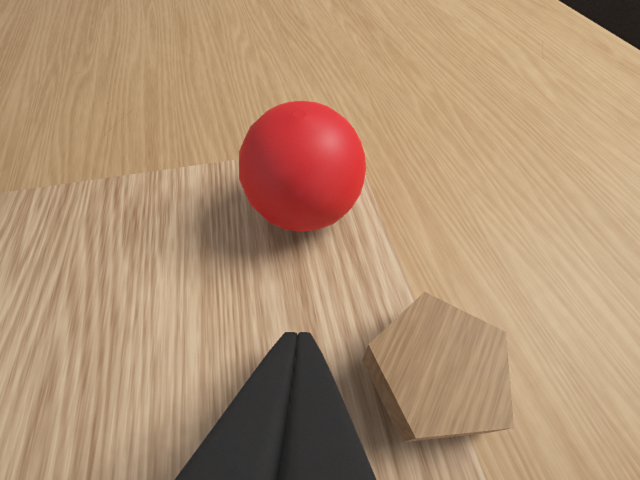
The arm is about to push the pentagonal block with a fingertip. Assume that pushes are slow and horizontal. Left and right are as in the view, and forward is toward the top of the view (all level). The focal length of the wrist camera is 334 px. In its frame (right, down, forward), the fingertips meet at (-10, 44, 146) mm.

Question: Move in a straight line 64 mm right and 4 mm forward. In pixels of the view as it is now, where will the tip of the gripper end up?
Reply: (442, 332)

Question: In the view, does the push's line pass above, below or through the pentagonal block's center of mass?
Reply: Above it

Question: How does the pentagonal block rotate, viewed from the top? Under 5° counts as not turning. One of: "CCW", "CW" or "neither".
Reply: CW
